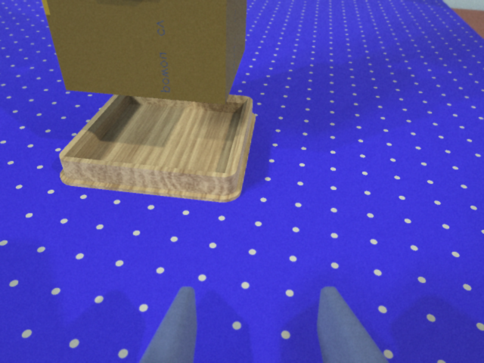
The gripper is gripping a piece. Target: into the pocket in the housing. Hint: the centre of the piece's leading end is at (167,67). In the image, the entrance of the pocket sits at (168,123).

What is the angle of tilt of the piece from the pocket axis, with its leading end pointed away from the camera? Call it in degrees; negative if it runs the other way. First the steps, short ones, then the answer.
Leading end at (167,67)
20 mm back along its center line: (162,15)
If it were straight, that would be at (162,15)
The difference has a component of 0.0 px towards the camera
At about 0.72 px/mm, that's 0.0 / 0.72 = 0.0 mm
Its upper end leans asin(0.0 / 20) = 0° that way
Final answer: 0
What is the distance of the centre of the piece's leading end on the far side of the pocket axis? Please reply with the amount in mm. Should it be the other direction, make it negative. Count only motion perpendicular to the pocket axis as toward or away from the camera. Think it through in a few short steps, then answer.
Leading end at (167,67), pocket at (168,123)
Gap along the axis ≈ 26.5 mm
Pushed straight in, it lands at (172,124)
Its miss has a component of 0.9 px towards the camera
Scale that way ≈ 1.09 px/mm
Offset = 0.9 / 1.09 = 0.8 mm
Final answer: -0.8
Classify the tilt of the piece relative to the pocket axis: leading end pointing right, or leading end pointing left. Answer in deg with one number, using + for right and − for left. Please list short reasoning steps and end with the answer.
Leading end at (167,67)
20 mm back along its center line: (162,15)
If it were straight, that would be at (162,15)
The difference has a component of 0.0 px right
At about 2.7 px/mm, that's 0.0 / 2.7 = 0.0 mm
Its upper end leans asin(0.0 / 20) = 0° that way
Final answer: 0
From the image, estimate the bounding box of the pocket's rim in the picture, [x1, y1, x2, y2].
[71, 89, 243, 170]
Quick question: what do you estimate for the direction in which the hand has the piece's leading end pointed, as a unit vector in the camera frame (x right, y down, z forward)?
[-0.04, 0.79, 0.62]
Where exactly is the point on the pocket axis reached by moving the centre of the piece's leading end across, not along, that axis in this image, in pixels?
(163,66)
